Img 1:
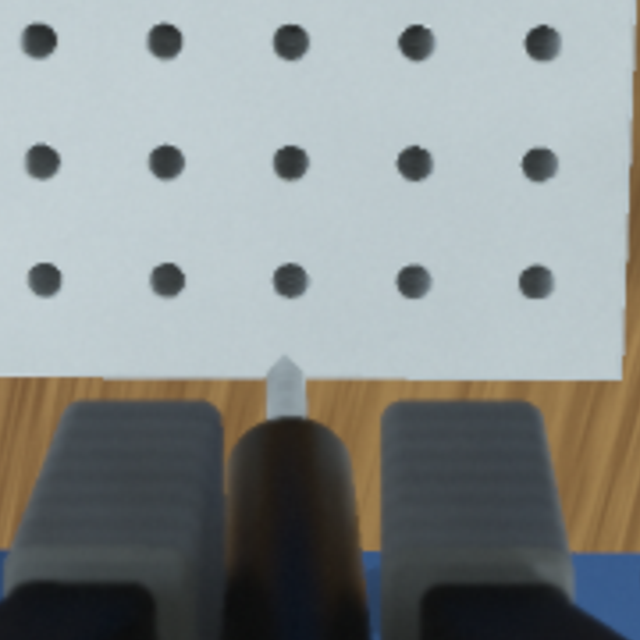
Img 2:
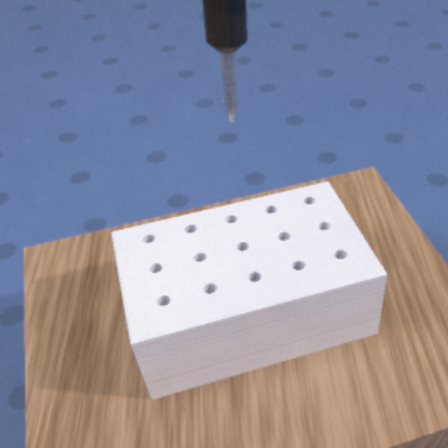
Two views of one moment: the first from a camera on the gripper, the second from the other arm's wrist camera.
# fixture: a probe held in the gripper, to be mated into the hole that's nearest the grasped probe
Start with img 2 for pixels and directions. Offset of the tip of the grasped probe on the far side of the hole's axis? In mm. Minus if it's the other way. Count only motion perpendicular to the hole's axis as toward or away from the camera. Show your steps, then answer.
Img 2: leading end at [231, 121], hole at [242, 245]
Img 1: leading end at [284, 356], hole at [290, 163]
Let g be the gap along the axis, d the offset away from img 2's camera, and s the offset to the right in img 2
s ≈ 0.7 mm
In img 2 it looks 28.0 mm out along the axis: 0.72 g + 0.69 d = 28.0
In img 1 it looks 14.6 mm out along the axis: 0.31 g - 0.94 d + 0.13 s = 14.6
Solving: g = 40.8 mm, d = -2.0 mm
Final answer: -2.0
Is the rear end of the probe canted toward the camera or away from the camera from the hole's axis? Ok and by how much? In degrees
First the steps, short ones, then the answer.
If it were straight, the probe would be seen about 58° from end-on
It's seen about 59° from end-on
Its rear end leans 59 - 58 = 1° away from the camera, so its leading end points toward the camera
Final answer: away, 1°
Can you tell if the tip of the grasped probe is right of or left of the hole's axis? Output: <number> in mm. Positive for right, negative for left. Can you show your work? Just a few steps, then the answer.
Leading end at [231, 121], hole at [242, 245]
Gap along the axis ≈ 40.8 mm
Pushed straight in, it lands at [245, 250]
Its miss has a component of 2.6 px right
Scale that way ≈ 3.59 px/mm
Offset = 2.6 / 3.59 = 0.7 mm
Final answer: 0.7
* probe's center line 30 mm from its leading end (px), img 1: [293, 566]
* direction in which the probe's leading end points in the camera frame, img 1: [-0.04, -0.19, 0.98]
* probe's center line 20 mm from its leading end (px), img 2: [226, 32]
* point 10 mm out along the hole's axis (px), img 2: [239, 219]
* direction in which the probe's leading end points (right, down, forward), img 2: [0.00, 0.70, 0.72]
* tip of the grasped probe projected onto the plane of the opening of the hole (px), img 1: [294, 183]
